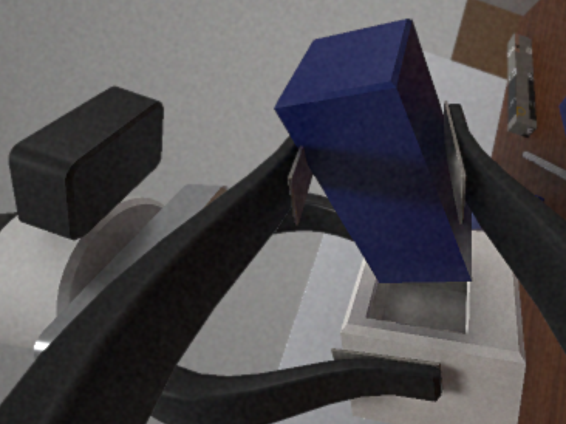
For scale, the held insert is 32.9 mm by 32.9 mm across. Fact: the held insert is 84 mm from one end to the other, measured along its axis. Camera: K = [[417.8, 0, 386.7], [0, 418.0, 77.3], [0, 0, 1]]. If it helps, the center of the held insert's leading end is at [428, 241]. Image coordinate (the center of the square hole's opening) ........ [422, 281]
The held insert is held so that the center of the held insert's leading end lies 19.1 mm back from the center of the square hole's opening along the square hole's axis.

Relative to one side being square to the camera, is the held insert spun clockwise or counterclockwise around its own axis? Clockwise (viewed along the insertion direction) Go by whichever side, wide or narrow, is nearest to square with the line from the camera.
clockwise
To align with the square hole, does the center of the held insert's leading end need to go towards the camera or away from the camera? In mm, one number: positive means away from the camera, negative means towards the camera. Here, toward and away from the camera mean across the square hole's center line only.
-2.1
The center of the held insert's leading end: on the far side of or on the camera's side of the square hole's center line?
far side
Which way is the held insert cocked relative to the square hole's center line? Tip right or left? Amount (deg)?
15 degrees right
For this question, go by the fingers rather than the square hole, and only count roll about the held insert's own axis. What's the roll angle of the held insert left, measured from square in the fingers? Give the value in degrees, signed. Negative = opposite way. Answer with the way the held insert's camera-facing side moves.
+9
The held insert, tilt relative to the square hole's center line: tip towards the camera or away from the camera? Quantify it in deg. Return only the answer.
9 degrees away
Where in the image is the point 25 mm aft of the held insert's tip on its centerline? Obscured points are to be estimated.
[409, 198]
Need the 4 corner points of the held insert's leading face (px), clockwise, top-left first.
[396, 210], [469, 204], [469, 280], [383, 281]
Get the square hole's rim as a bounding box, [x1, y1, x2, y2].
[368, 242, 468, 331]
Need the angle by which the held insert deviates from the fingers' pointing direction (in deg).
80
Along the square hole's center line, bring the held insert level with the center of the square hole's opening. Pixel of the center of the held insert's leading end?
[429, 277]
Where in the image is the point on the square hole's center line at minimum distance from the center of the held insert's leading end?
[421, 245]
